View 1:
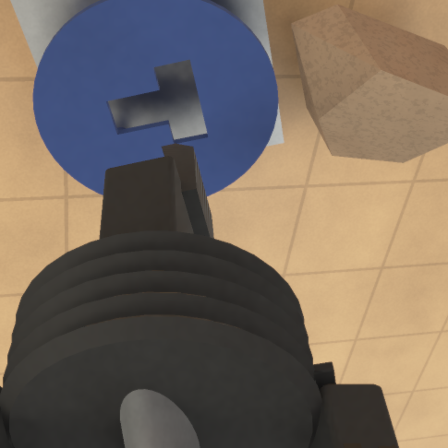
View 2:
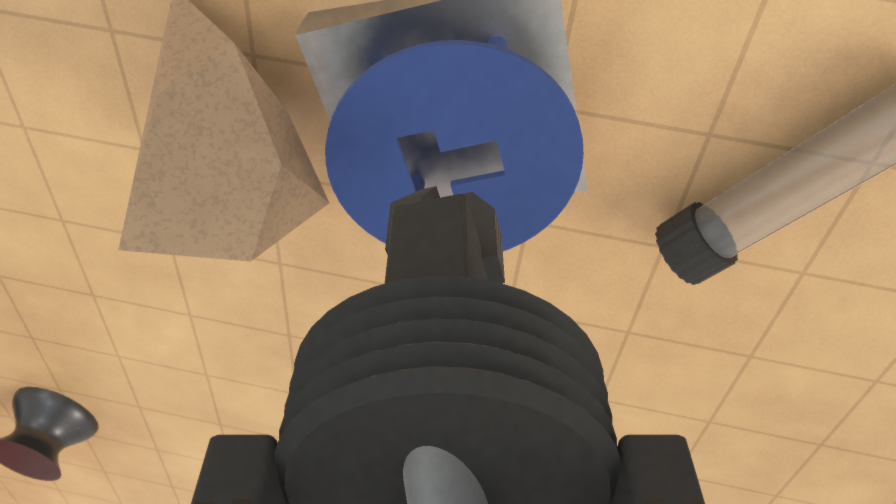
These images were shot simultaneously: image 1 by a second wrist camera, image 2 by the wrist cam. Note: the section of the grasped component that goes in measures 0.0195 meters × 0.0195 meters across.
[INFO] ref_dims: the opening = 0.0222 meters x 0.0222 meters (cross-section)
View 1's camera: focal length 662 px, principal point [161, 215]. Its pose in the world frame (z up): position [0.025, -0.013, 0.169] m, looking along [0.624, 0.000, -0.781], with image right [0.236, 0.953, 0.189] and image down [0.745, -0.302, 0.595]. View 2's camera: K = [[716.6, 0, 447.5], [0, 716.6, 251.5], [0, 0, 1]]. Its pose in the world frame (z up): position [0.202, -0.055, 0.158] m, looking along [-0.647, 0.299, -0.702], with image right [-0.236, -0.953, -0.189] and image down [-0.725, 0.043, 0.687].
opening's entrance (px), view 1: [155, 109]
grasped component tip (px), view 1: [158, 165]
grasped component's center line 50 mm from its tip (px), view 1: [160, 339]
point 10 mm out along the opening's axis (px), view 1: [154, 131]
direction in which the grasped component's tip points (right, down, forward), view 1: [-0.01, -0.65, 0.76]
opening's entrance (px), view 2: [454, 167]
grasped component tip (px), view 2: [451, 203]
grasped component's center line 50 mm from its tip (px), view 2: [449, 391]
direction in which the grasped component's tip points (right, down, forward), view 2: [0.01, -0.65, 0.76]
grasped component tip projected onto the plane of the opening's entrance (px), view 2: [450, 154]
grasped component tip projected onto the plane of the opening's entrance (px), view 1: [159, 122]
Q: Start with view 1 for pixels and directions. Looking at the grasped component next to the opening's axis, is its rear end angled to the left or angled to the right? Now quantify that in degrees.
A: right, 1°
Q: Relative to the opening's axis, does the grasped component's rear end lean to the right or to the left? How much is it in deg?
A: right, 1°
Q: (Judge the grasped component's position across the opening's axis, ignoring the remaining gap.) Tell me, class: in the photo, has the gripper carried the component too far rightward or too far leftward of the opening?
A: It has carried it too far rightward.
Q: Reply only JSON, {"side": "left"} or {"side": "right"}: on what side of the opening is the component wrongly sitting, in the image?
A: {"side": "right"}
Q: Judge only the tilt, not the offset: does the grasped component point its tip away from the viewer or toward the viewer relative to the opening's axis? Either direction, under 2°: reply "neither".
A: neither
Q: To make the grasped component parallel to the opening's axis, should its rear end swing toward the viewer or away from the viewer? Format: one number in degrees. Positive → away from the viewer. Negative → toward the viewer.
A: -1
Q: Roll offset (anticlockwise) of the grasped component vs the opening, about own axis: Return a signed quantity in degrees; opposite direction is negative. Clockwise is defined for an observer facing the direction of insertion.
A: 1
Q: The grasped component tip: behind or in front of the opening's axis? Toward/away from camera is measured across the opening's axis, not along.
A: behind
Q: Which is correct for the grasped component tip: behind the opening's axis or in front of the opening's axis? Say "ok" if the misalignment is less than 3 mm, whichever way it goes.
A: behind
